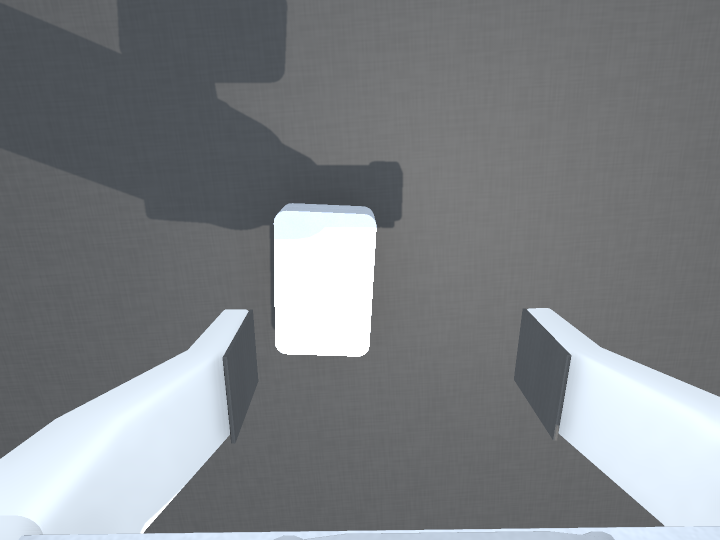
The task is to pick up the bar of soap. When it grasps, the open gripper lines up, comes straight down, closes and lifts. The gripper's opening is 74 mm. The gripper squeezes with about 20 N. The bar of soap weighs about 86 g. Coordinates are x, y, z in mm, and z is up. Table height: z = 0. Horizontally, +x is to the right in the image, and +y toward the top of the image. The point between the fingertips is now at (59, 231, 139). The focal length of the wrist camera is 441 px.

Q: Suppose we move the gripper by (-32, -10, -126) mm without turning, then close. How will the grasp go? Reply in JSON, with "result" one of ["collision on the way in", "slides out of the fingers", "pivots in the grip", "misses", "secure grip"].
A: {"result": "secure grip"}
